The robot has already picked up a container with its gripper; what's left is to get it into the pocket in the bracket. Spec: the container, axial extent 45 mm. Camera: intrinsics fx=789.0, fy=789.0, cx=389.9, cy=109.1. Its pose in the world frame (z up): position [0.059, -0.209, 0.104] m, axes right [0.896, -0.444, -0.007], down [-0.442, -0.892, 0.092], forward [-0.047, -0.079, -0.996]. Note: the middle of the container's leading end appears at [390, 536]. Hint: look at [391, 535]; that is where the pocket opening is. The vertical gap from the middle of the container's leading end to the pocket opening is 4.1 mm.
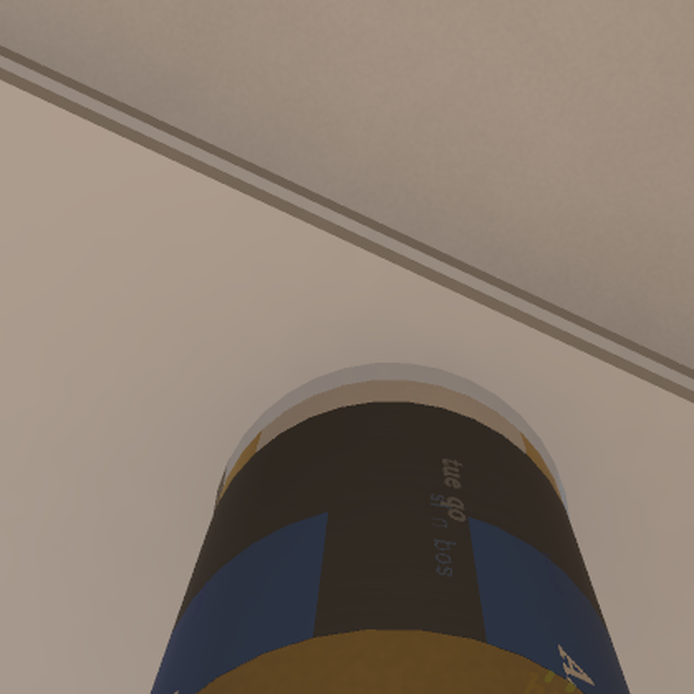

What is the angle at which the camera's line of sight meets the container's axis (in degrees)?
36°
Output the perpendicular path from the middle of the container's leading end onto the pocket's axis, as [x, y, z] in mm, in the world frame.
[-1.1, -2.3, 0.0]
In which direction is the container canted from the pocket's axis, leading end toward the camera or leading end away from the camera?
Toward
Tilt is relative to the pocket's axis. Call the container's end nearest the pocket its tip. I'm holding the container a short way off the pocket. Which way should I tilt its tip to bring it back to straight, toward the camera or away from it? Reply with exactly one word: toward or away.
away
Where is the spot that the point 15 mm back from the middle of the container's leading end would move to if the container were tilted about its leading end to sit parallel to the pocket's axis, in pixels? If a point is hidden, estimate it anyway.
[389, 637]
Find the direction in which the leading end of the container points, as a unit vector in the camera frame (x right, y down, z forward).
[0.00, -0.13, 0.99]
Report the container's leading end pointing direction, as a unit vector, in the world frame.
[0.01, 0.03, -1.00]
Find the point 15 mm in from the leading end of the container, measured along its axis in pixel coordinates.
[390, 642]
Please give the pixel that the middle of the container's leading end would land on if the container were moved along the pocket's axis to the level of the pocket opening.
[390, 514]
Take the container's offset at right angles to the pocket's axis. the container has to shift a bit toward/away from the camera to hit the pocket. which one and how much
away, 2.6 mm
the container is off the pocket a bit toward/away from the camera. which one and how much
toward, 2.6 mm
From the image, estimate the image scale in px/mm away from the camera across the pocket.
8.0
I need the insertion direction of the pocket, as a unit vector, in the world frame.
[0.00, 0.00, -1.00]
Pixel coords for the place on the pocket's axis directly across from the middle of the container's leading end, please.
[390, 558]
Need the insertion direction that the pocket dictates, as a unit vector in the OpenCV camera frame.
[0.01, -0.09, 1.00]
